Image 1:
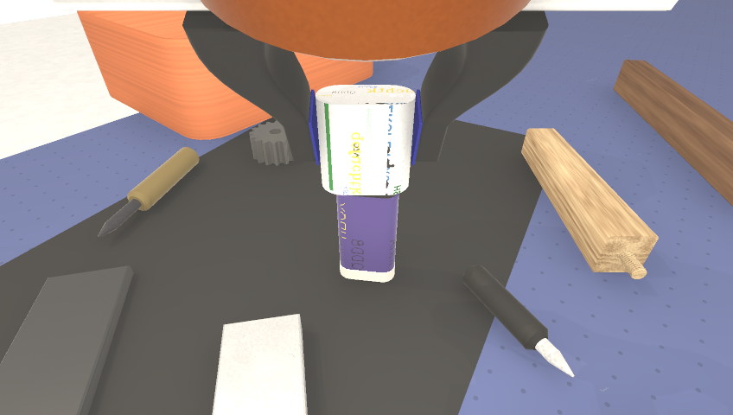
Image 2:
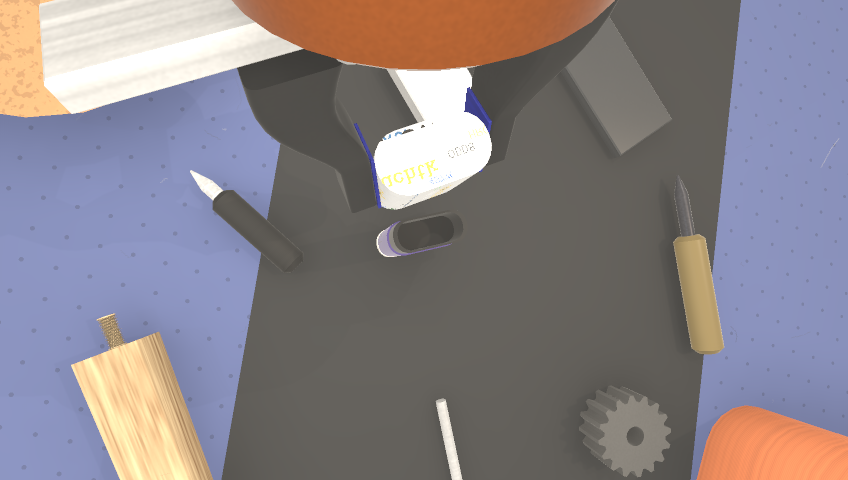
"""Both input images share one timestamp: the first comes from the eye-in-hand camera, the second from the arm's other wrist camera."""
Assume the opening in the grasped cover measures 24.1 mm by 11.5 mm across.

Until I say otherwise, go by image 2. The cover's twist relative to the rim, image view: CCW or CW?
CCW

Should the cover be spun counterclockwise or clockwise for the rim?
Clockwise

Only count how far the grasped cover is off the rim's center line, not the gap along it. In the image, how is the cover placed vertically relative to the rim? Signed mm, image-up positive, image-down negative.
+15.8 mm

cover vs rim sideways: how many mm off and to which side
5.1 mm, left
